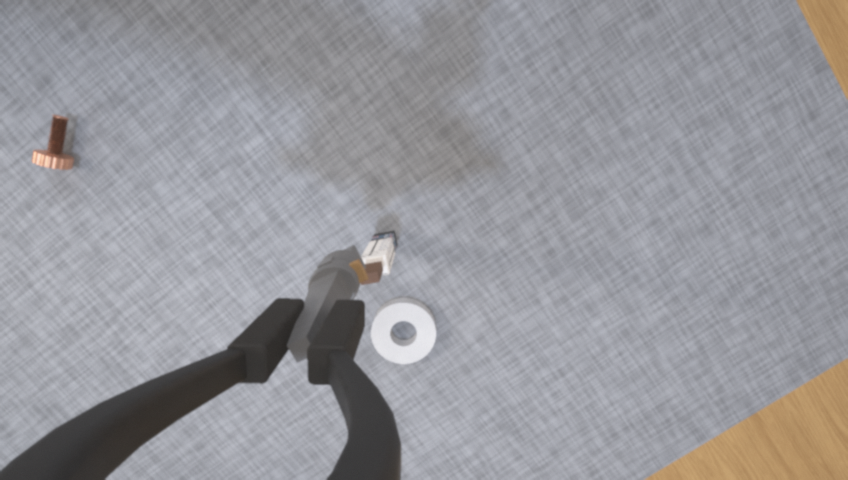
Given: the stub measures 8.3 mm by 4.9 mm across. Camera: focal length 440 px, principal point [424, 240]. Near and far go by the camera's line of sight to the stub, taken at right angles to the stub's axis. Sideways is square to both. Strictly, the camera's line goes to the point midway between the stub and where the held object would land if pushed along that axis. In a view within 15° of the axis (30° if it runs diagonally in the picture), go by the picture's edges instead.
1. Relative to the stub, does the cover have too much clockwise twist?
No.
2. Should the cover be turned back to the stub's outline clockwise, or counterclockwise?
clockwise
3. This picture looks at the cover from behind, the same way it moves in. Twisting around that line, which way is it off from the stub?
Counterclockwise.
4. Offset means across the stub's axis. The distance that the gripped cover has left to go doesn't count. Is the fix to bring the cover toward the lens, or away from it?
Away from the lens, 4 mm.
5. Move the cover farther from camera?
Yes
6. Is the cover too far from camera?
No
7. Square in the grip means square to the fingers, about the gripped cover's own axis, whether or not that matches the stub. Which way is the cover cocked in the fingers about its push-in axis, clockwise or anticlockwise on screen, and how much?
anticlockwise, 27°
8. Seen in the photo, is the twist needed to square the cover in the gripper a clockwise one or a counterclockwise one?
It's a clockwise twist.
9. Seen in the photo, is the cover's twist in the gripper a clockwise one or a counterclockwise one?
It's a counterclockwise twist.
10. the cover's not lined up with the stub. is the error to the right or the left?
to the left
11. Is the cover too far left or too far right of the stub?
left
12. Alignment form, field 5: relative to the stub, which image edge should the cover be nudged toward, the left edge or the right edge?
Right edge
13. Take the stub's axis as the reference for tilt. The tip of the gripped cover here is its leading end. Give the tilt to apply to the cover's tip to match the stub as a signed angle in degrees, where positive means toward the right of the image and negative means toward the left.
+3°
